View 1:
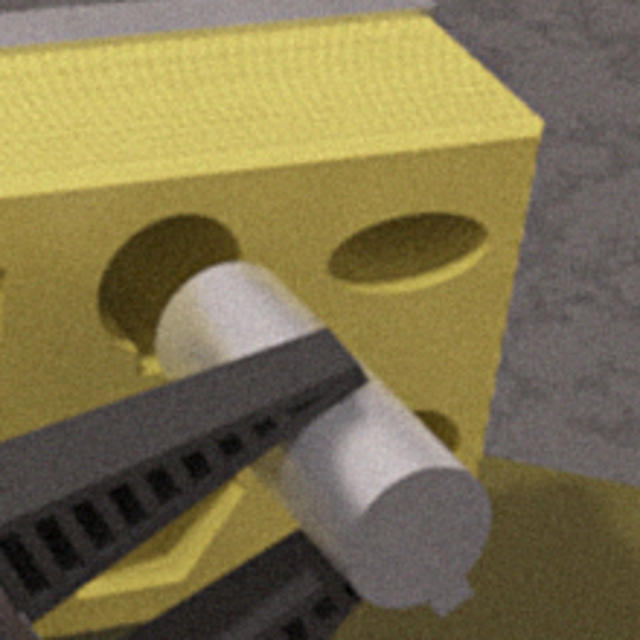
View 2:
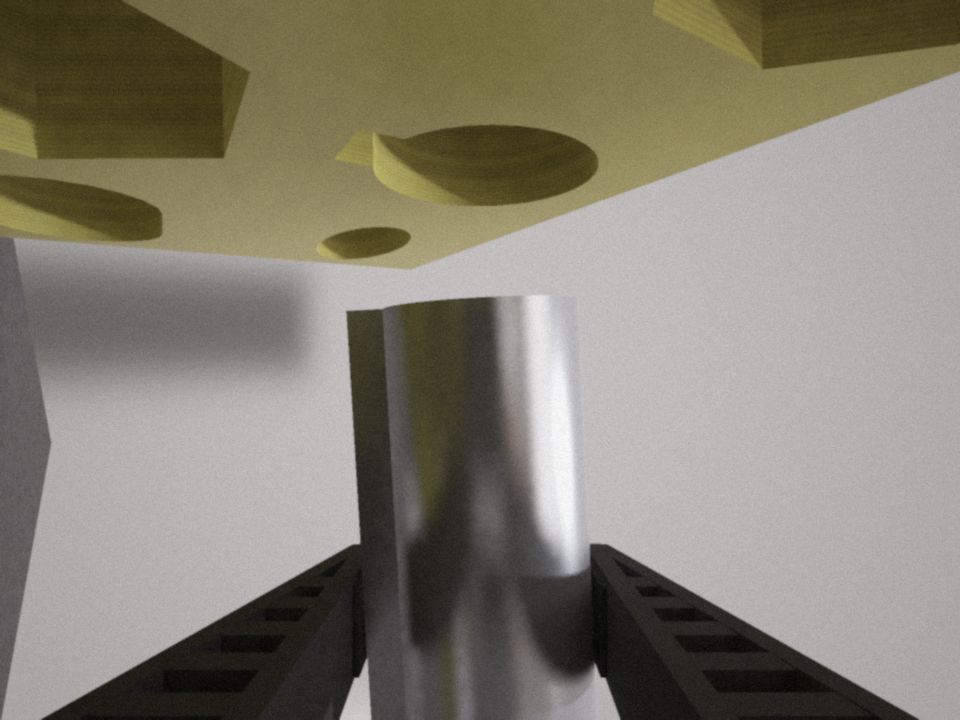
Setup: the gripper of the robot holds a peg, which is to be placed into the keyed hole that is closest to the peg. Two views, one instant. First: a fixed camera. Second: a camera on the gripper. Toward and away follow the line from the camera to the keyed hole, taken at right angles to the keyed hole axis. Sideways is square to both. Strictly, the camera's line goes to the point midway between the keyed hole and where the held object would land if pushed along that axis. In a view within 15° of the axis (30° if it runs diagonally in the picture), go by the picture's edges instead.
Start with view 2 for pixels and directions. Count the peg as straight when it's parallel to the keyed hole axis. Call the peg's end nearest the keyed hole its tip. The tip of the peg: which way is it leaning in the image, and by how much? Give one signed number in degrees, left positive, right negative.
2°
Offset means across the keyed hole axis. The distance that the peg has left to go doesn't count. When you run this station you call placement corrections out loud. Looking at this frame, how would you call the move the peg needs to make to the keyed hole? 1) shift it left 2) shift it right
2
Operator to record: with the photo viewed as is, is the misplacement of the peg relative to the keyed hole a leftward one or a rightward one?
Leftward
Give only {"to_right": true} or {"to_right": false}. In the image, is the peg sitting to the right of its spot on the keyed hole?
{"to_right": false}
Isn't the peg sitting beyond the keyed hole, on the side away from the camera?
Yes
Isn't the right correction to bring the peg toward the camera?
Yes
